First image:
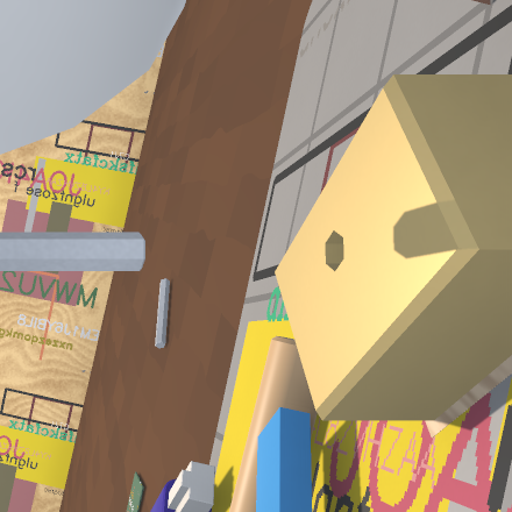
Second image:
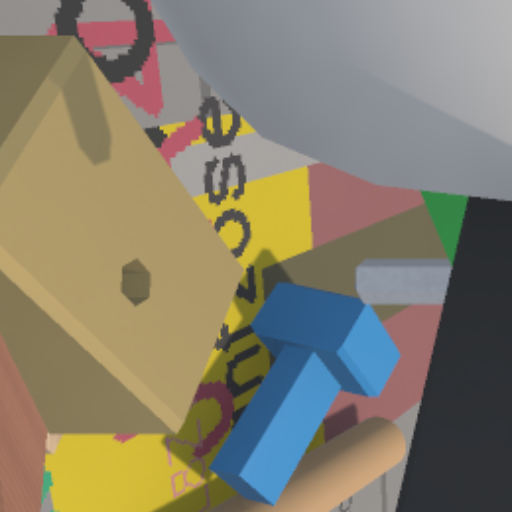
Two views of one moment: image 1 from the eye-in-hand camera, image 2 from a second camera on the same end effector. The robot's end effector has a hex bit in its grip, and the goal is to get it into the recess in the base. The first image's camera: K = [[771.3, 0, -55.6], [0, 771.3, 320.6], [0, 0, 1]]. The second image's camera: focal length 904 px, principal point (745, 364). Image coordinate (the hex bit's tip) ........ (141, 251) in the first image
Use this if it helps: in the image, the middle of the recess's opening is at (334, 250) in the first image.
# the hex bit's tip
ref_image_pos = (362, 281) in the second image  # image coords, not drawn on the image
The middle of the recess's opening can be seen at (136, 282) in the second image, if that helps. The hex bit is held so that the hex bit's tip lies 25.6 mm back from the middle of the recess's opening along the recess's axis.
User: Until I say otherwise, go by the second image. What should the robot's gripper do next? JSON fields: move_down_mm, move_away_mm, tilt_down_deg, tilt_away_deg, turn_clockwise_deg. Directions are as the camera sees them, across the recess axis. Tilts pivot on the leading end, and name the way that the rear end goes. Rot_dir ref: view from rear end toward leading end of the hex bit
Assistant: {"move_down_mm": 0.1, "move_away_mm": -0.1, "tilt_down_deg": 0, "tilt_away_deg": 0, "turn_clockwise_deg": 0}
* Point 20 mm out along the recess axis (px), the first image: (183, 250)
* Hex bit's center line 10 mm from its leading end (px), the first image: (66, 251)
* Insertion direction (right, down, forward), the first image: [1.00, 0.00, 0.00]
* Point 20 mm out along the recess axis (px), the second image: (313, 282)
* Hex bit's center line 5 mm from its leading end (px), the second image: (406, 281)
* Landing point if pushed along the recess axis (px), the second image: (136, 281)
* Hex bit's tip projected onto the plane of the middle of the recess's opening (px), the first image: (334, 251)
